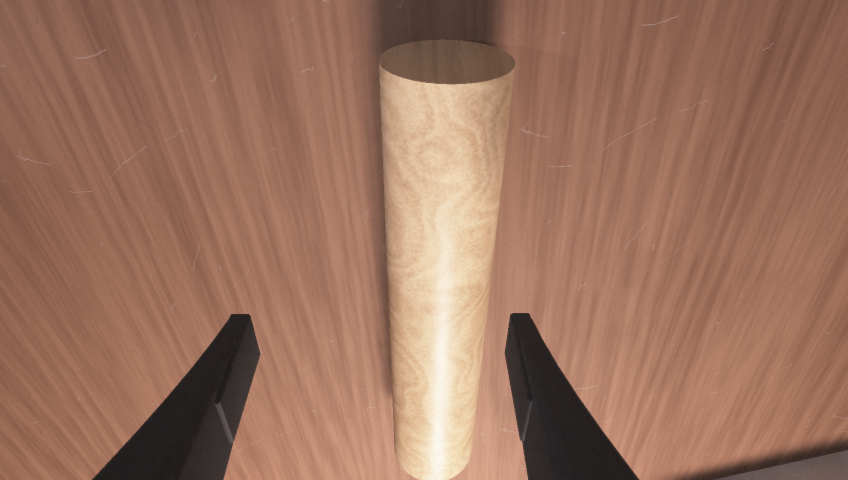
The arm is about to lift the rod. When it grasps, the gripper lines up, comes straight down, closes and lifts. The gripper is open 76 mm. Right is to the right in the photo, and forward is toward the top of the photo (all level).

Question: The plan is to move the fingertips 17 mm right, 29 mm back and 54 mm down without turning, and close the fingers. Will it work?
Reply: Yes

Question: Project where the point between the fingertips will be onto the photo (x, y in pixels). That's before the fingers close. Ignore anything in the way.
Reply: (432, 287)

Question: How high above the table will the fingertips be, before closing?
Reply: 10 mm

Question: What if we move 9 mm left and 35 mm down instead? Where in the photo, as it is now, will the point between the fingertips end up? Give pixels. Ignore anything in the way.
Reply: (360, 260)

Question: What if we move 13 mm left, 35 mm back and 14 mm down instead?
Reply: (352, 374)

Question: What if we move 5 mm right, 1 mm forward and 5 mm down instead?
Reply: (400, 321)

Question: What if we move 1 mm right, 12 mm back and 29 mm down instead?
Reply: (391, 297)
